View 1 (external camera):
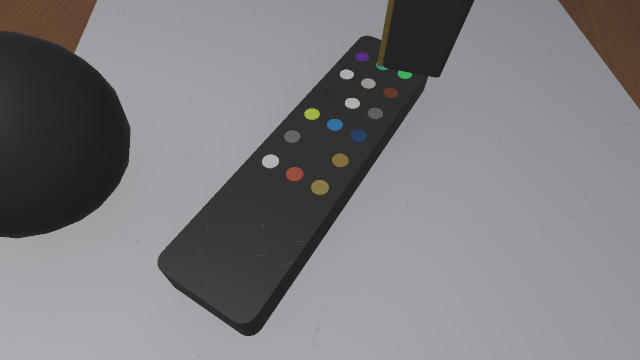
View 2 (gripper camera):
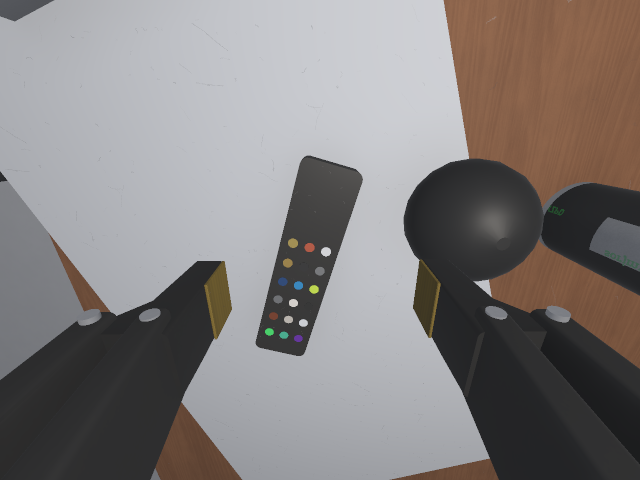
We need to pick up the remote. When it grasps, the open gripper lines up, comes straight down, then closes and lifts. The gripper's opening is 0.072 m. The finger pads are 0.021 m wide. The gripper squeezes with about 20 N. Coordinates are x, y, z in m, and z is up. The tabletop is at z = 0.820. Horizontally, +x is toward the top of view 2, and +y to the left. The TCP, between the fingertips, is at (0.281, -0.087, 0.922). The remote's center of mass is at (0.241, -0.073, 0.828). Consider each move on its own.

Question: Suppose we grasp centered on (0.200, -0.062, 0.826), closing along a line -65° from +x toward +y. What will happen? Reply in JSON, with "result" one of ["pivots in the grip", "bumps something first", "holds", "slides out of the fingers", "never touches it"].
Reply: {"result": "bumps something first"}

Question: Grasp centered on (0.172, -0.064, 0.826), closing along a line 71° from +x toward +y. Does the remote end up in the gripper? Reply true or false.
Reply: true

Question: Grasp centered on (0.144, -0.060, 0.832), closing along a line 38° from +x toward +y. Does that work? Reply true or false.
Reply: false

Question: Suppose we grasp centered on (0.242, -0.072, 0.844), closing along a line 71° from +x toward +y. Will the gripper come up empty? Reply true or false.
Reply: true

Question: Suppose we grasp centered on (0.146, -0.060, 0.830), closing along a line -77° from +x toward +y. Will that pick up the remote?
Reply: No.

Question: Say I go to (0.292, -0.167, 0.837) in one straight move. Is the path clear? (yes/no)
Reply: no

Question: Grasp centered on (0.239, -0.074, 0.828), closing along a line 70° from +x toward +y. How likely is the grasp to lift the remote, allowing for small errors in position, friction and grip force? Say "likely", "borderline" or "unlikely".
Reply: likely

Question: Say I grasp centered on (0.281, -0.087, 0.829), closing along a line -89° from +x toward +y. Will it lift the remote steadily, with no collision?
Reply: No.
